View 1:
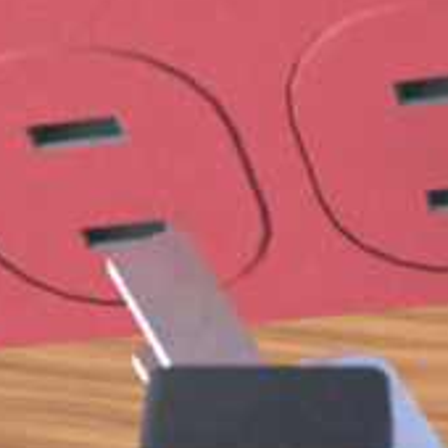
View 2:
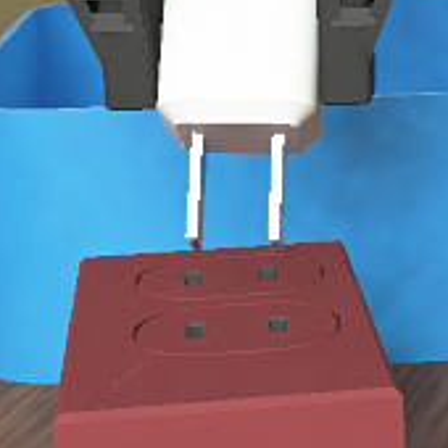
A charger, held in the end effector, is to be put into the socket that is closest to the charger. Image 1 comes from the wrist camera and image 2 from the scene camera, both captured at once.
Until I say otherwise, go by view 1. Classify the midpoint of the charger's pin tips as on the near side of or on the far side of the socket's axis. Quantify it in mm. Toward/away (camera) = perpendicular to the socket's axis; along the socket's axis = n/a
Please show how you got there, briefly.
View 1: tip at (155, 293), socket at (102, 186)
View 2: tip at (234, 245), socket at (237, 327)
Let g be the gap along the axis, d the offset away from view 1's camera, and s the offset to the right in view 1
s ≈ 5.4 mm
In view 1 it looks 7.5 mm out along the axis: 0.76 g + 0.65 d - 0.01 s = 7.5
In view 2 it looks 0.3 mm across the axis (right is positive): 0.92 d + 0.38 s = 0.3
Solving: g = 11.6 mm, d = -1.9 mm
Answer: near side, 1.9 mm

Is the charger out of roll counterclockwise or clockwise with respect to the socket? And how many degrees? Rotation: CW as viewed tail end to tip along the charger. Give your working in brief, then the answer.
Across its tip, its midline runs from (119, 309) to (192, 276)
Matched to the socket, that would run from (120, 312) to (190, 273)
So it's rolled about 9° clockwise
Answer: clockwise, 9°

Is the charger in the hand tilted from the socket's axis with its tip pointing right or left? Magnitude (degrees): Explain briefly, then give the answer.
Tip at (155, 293)
10 mm back along its center line: (210, 385)
If it were straight, that would be at (141, 396)
The difference has a component of 66.2 px right
At about 13.25 px/mm, that's 66.2 / 13.25 = 5.0 mm
Its tail end leans asin(5.0 / 10) = 30° that way, so its tip points left
Answer: left, 30°
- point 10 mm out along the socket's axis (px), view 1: (87, 281)
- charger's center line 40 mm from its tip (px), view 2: (247, 8)
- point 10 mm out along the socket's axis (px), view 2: (234, 265)
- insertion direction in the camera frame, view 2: [0.02, 0.97, 0.24]
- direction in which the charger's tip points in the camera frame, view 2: [-0.01, 0.96, -0.29]
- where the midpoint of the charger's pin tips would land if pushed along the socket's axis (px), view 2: (238, 316)
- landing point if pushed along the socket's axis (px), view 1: (170, 182)
